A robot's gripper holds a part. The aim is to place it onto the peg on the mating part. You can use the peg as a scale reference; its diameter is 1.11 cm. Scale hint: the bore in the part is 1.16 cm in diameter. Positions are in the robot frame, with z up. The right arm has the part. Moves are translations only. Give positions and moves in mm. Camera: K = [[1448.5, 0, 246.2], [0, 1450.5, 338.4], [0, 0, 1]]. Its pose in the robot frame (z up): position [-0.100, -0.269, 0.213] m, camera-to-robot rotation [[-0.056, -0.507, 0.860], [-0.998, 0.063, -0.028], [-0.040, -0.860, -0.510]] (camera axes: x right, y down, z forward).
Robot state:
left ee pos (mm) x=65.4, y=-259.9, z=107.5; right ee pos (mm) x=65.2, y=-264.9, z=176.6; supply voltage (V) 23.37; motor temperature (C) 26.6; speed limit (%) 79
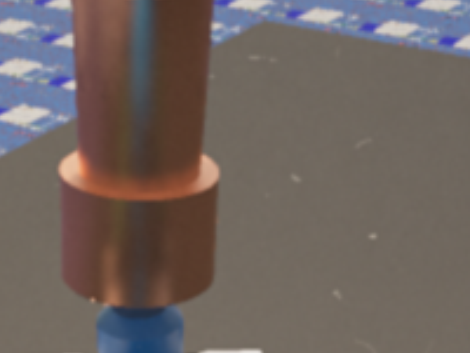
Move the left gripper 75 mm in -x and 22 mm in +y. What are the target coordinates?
x=-9.6, y=-237.9, z=107.5

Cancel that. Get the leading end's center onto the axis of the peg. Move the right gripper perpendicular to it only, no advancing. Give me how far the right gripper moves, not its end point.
x=0.2, y=0.0, z=0.0
